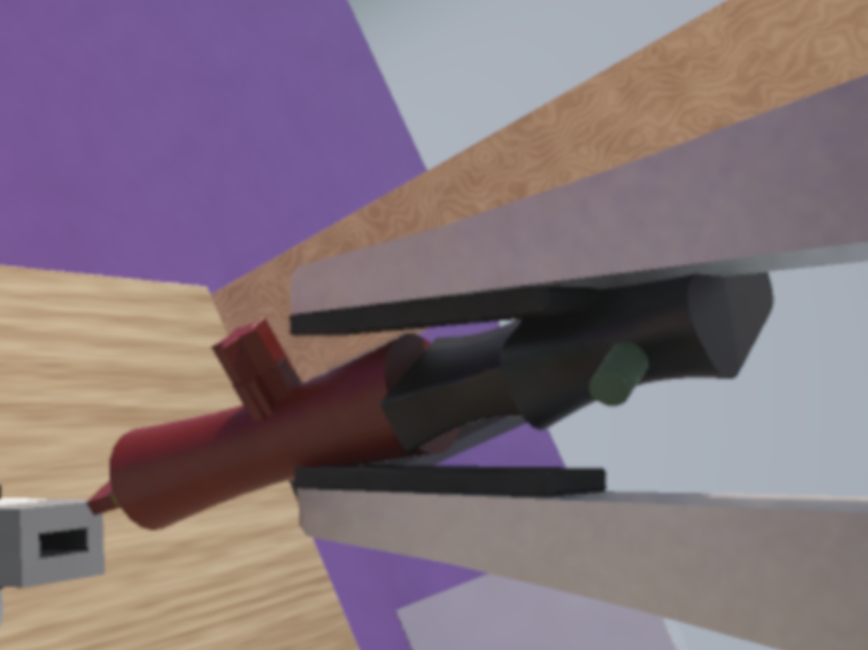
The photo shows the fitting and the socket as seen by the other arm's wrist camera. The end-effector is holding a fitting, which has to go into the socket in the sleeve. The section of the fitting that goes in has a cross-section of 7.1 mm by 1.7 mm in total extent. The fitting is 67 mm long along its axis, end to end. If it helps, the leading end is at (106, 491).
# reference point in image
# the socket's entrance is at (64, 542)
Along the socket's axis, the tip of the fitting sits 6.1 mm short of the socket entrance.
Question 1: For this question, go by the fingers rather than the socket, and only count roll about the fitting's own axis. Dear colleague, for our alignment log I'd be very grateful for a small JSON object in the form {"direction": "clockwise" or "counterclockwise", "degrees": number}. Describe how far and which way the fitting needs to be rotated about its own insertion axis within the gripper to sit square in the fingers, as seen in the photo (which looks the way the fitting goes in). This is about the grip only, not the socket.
{"direction": "clockwise", "degrees": 28}
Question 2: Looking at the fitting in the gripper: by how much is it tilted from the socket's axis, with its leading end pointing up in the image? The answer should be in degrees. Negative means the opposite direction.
-12
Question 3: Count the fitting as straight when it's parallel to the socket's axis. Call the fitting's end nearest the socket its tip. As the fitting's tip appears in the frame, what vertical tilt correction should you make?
Tip tilted up
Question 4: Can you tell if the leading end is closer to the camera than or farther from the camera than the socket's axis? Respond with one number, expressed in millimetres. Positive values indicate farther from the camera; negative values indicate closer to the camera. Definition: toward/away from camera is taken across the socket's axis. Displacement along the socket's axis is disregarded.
-0.4
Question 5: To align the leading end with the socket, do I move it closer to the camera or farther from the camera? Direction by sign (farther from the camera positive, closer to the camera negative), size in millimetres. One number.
+0.4
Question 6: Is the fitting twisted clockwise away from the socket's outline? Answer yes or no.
No
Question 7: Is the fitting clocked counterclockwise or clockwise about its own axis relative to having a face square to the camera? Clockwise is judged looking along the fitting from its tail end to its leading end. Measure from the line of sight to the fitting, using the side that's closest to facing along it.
Counterclockwise
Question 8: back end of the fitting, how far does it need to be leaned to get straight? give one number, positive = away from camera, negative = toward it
+8°
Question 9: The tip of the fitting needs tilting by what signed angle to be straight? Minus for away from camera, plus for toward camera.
+8°
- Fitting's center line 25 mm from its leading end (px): (288, 435)
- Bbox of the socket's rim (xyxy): [38, 527, 88, 558]
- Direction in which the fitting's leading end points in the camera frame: [-0.66, 0.26, 0.71]
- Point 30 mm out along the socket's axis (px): (307, 552)
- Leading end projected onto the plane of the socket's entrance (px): (62, 491)
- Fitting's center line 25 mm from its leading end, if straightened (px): (315, 493)
